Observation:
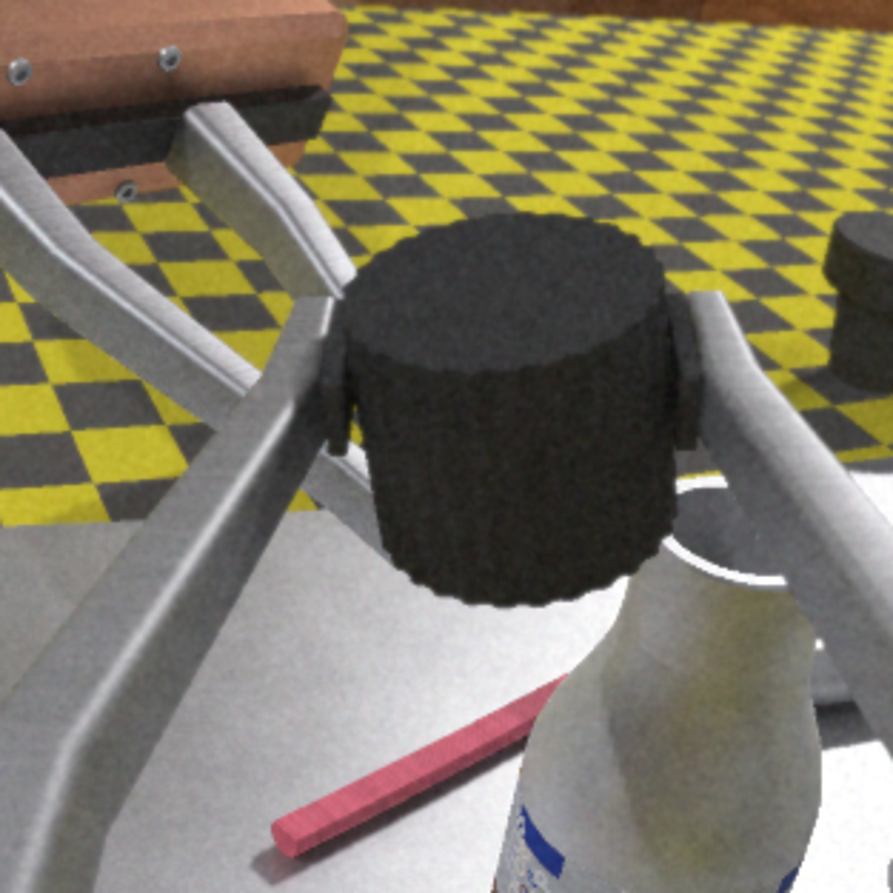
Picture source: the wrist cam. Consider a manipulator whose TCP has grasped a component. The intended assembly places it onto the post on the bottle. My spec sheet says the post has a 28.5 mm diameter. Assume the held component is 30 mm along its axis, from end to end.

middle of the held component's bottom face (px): [528, 511]
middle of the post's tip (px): [745, 529]
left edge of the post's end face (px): [649, 507]
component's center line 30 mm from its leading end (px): [500, 285]
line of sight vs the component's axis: 53 deg
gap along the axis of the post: 14.8 mm
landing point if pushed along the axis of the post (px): [507, 614]
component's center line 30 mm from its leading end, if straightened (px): [575, 274]
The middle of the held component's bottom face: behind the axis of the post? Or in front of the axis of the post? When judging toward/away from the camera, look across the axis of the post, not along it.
in front
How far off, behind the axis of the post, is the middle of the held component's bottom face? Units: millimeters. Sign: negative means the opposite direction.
-33.4
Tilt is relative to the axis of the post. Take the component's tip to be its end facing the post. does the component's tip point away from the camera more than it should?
yes
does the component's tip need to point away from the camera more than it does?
no
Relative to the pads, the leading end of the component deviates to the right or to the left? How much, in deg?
right, 5 deg
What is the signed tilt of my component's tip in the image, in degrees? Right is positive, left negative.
14°
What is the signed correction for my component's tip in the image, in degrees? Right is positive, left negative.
-14°
